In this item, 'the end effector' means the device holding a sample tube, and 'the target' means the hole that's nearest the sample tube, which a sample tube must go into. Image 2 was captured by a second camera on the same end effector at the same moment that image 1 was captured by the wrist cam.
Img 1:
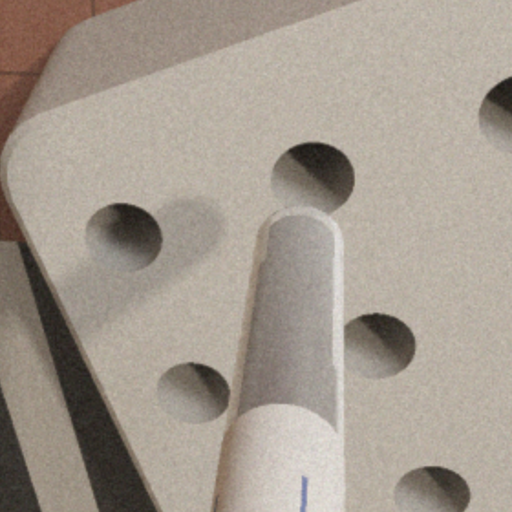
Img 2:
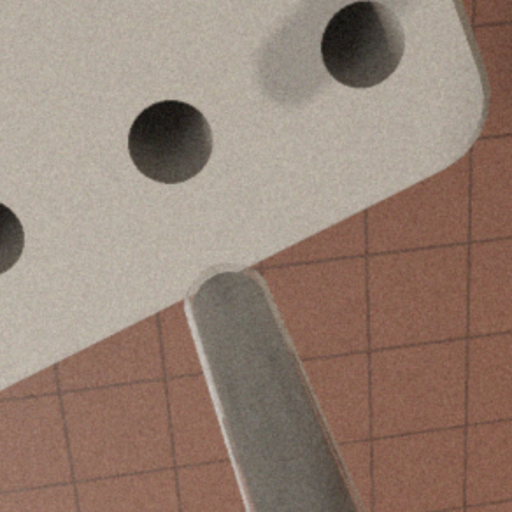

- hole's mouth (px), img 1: (312, 179)
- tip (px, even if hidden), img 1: (299, 242)
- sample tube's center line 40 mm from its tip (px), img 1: (283, 440)
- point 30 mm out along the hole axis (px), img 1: (312, 297)
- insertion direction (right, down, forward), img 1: [0.18, -0.47, 0.86]
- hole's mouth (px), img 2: (170, 142)
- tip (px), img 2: (226, 298)
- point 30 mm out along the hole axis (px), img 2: (201, 225)
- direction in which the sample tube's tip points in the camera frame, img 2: [-0.21, -0.55, 0.81]
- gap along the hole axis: 31.8 mm
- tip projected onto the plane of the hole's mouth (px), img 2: (189, 199)
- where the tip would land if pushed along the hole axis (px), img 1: (301, 124)

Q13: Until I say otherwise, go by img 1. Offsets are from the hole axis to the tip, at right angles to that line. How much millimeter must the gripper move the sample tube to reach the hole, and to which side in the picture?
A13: 1.4 mm to the right

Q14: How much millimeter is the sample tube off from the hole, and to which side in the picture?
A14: 1.4 mm to the left

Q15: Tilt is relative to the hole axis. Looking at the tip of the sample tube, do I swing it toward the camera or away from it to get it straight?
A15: Toward

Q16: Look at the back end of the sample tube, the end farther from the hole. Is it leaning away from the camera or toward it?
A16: Toward it

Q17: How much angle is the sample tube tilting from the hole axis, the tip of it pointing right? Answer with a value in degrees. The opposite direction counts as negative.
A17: 1

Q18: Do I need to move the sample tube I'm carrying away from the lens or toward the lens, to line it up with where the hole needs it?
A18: I need to move it away from the lens.

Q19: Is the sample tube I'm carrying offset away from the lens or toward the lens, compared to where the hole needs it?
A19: It's offset toward the lens.

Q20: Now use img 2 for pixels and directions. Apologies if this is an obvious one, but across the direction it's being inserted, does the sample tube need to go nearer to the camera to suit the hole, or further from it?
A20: nearer

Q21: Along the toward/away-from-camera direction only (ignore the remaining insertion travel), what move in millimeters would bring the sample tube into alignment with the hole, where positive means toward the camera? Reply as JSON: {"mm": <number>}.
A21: {"mm": 7.7}
